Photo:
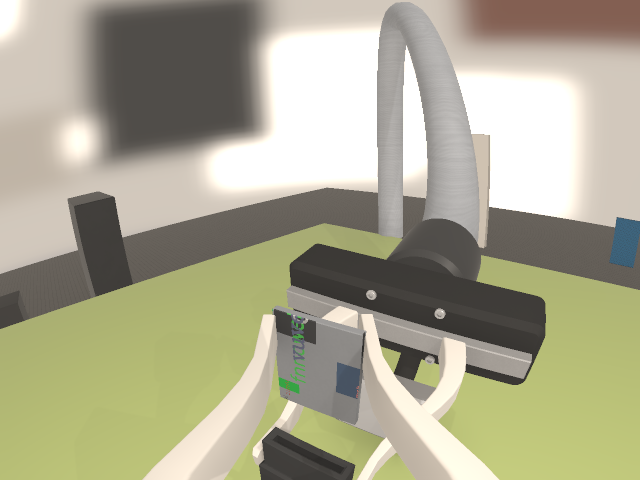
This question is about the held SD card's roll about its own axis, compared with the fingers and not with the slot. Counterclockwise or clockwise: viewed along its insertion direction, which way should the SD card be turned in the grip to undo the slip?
It should be turned counterclockwise in the grip.

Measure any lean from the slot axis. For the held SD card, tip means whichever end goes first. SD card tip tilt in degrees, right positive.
2.2

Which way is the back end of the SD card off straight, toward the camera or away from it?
Toward the camera, by 1.6°.

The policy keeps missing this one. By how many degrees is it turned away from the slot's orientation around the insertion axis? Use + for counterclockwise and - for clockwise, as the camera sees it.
3.4°

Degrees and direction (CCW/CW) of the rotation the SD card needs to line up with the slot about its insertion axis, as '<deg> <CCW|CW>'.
3.4 CW

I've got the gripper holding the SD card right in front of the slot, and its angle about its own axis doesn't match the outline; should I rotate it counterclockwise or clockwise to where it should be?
Rotate it 3.4° clockwise.

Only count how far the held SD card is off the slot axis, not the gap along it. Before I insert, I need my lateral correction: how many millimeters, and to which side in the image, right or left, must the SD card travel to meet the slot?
3 mm, left

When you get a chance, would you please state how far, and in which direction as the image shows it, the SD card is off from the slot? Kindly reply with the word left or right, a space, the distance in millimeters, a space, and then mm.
right 3 mm

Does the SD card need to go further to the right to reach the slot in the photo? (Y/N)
N

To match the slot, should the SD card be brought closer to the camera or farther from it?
Closer

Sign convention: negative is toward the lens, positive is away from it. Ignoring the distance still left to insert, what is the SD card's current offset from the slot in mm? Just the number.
5

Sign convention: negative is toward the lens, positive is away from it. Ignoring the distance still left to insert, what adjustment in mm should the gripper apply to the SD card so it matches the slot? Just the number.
-5
